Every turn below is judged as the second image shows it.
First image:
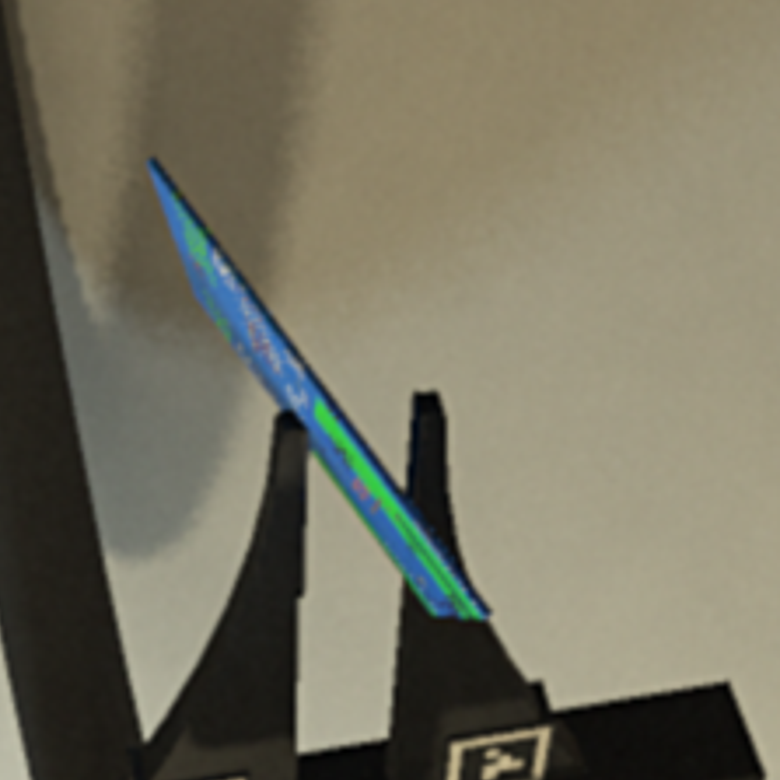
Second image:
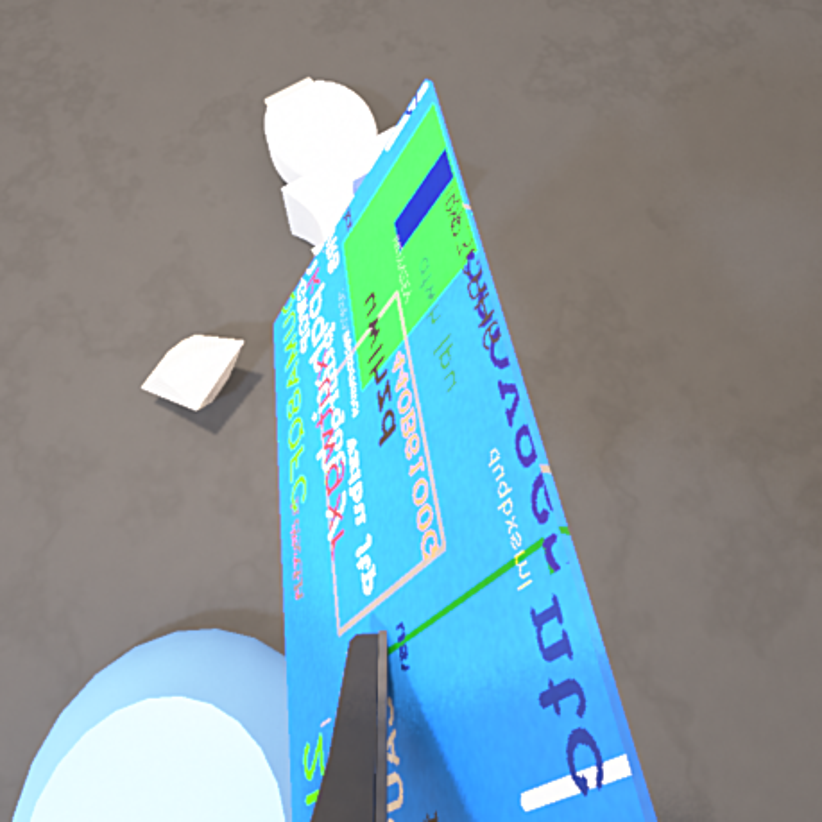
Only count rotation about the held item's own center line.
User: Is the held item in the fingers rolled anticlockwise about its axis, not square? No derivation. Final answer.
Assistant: No
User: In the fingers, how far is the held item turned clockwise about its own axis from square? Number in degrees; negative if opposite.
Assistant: 28.1
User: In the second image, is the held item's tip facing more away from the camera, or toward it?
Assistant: Away
